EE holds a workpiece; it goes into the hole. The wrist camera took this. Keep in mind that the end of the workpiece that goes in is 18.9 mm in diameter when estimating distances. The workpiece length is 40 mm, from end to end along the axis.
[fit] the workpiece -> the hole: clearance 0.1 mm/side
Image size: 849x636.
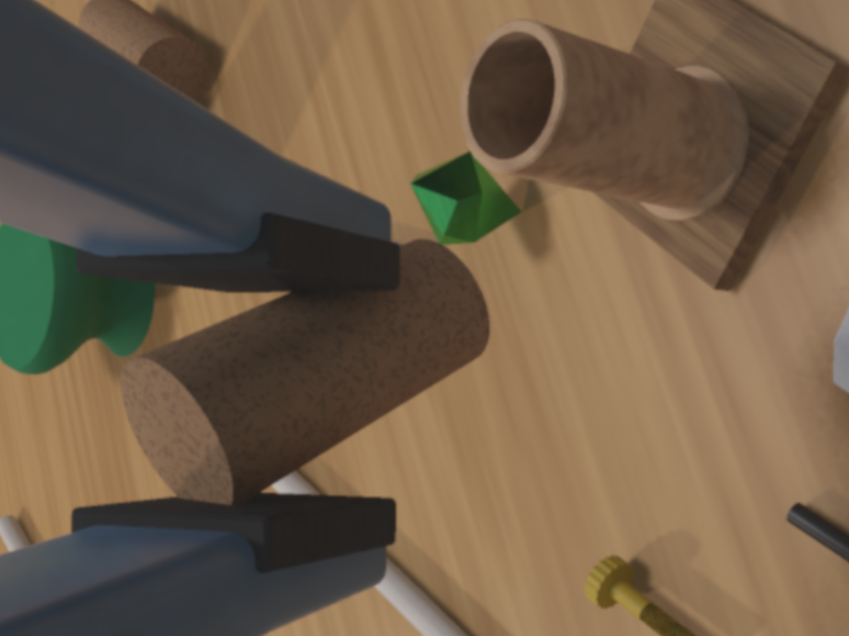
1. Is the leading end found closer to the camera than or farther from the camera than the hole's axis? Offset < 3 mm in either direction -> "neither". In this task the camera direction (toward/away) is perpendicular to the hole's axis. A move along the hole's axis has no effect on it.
closer
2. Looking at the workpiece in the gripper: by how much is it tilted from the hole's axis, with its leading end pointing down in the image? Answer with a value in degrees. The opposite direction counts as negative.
-25.9
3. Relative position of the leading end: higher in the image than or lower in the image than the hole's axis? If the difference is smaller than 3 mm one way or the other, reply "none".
lower
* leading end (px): (441, 301)
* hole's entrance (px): (509, 95)
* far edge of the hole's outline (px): (468, 91)
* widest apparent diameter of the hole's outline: 129 px
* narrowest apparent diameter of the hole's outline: 85 px
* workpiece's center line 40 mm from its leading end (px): (178, 437)
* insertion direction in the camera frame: [0.63, 0.02, 0.78]
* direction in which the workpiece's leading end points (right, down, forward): [0.60, -0.42, 0.68]
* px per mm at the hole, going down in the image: 6.8
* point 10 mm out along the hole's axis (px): (458, 81)
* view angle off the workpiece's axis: 54.7 deg
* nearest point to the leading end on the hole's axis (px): (412, 68)
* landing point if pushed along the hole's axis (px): (539, 310)
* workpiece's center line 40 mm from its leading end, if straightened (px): (153, 276)
